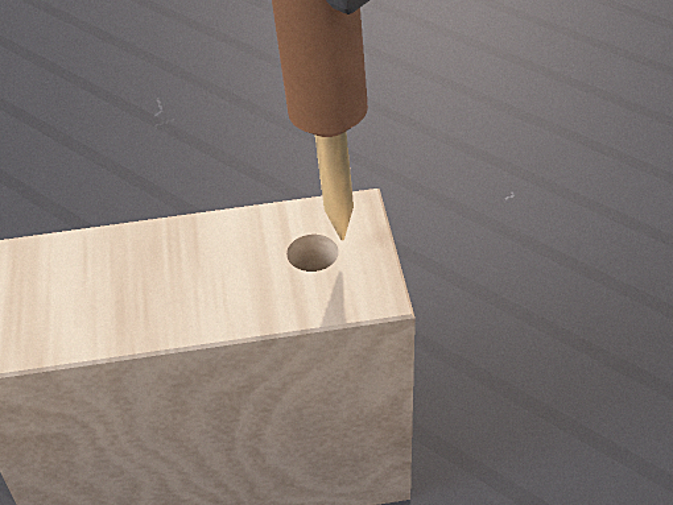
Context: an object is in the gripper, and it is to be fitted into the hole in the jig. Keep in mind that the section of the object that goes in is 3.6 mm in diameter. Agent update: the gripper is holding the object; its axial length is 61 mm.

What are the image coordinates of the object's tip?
[342, 239]

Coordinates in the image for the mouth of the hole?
[312, 252]

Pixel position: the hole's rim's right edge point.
[338, 250]

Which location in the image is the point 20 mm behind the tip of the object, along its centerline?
[327, 107]

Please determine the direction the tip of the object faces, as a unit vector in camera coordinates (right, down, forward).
[0.10, 0.69, 0.72]

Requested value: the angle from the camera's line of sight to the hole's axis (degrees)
44

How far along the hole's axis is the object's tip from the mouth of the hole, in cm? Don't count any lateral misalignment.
0.2 cm

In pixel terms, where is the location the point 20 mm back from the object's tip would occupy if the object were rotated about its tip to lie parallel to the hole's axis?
[336, 109]

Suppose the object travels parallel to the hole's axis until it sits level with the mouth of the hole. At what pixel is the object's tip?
[342, 249]

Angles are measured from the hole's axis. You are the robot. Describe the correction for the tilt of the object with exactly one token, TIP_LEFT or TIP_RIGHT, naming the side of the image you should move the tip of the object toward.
TIP_LEFT

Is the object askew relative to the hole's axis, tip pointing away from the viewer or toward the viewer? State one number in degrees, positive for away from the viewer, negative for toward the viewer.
-2

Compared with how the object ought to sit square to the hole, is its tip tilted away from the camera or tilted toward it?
Toward it
